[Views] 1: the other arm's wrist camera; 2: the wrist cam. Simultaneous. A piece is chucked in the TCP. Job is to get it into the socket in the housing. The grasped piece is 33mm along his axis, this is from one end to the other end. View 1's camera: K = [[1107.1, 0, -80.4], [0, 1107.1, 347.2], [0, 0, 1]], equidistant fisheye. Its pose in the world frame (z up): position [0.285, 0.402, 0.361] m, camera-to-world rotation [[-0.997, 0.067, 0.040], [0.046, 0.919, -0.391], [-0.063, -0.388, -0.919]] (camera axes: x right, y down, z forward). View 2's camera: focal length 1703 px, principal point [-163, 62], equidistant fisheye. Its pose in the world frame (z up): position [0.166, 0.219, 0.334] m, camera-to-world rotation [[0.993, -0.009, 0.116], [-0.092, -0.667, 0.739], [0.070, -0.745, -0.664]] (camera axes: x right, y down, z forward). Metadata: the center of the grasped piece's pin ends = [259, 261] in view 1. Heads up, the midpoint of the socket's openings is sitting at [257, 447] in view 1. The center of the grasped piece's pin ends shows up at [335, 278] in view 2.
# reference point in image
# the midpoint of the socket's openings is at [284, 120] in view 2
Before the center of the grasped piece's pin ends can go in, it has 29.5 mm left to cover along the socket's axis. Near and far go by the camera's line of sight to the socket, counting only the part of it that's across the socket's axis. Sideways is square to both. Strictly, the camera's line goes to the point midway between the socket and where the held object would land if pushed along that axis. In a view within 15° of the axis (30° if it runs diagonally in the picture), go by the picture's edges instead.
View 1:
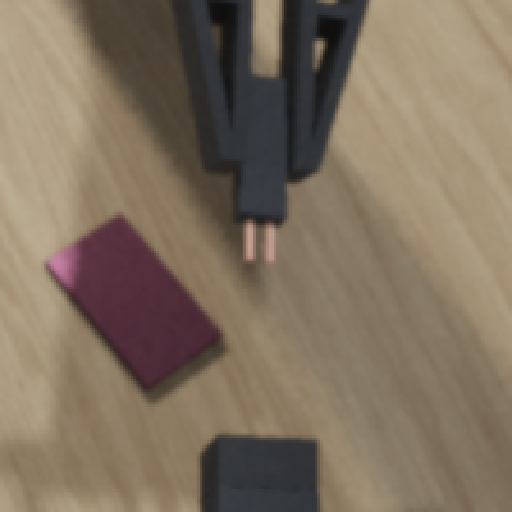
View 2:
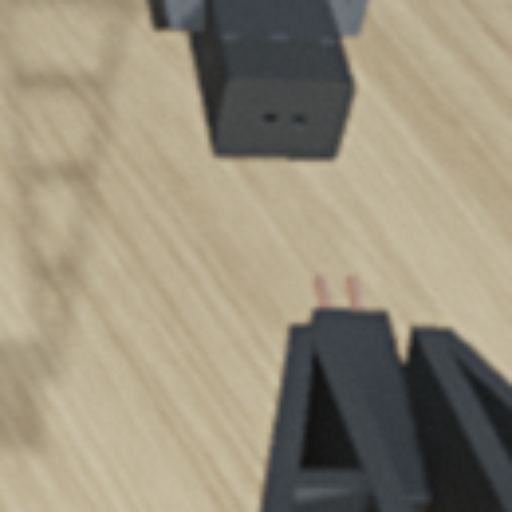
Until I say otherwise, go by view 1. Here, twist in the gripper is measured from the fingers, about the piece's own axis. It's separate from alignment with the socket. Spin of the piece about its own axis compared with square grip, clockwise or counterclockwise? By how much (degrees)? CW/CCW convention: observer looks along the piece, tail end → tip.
Can't tell exactly from this view: probably between 5° clockwise and 23° counterclockwise. A closer look or another angle would help.
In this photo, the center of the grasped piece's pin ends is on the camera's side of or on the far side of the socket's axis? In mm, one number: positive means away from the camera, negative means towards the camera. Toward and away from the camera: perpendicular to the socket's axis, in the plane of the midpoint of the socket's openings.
-3.4
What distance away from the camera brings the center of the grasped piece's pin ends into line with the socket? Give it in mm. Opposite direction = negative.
3.4
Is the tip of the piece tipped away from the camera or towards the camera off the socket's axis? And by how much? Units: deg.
4° away
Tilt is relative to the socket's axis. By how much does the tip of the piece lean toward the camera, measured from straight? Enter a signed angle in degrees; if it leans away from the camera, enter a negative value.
-4°
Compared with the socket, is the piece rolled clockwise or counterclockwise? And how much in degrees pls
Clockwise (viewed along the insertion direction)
Unclear from this view: somewhere between 6° clockwise and 23° counterclockwise. A closer look or another angle would help.
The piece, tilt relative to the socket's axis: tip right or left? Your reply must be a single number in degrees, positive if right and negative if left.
-3
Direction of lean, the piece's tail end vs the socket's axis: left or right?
right
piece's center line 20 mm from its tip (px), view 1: [259, 147]
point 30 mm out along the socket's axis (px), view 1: [252, 267]
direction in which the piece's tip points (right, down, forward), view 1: [-0.11, 0.96, -0.26]
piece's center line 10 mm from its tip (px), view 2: [351, 344]
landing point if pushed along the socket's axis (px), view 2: [288, 97]
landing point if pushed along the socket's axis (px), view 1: [265, 441]
